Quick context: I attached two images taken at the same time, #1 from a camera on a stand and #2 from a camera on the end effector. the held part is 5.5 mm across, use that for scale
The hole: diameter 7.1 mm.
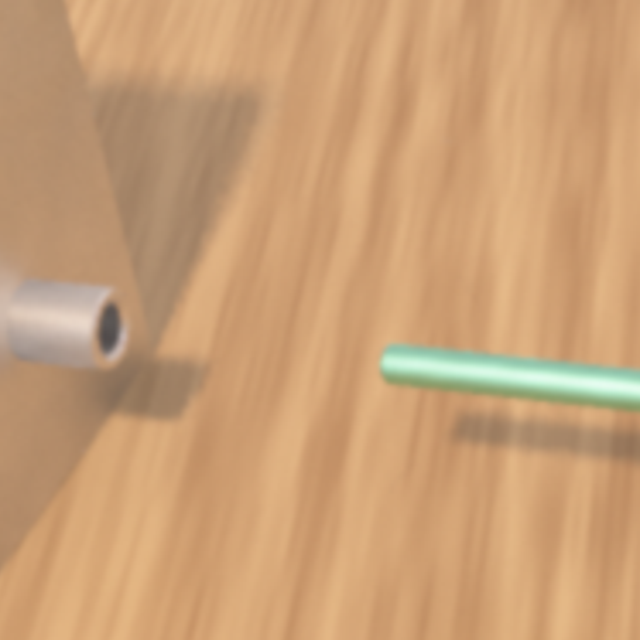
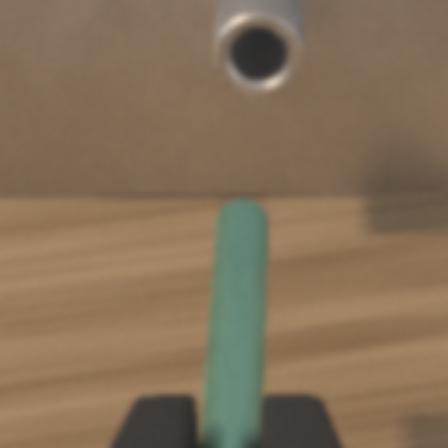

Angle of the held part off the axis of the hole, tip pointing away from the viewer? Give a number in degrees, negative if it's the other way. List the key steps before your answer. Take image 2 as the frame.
If it were straight, the held part would be seen about 30° from end-on
It's seen about 30° from end-on
Its back end leans 30 - 30 = 0°
So: 0
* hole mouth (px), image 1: [113, 329]
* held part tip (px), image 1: [386, 363]
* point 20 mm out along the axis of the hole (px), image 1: [249, 344]
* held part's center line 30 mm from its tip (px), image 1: [607, 387]
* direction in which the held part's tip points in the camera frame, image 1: [-0.95, -0.12, 0.28]
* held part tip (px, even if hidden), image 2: [242, 219]
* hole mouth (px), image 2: [258, 57]
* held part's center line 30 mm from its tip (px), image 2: [234, 388]
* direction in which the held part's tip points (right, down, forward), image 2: [0.00, -0.60, 0.80]
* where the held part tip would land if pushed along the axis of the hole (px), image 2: [251, 57]
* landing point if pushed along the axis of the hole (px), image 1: [110, 333]
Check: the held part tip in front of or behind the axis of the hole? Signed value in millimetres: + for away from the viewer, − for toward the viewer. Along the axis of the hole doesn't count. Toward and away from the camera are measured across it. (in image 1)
-0.7
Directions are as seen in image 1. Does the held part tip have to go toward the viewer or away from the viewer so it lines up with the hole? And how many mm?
away, 0.7 mm
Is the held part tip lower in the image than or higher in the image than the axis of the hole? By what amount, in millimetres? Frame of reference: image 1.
lower, 0.5 mm
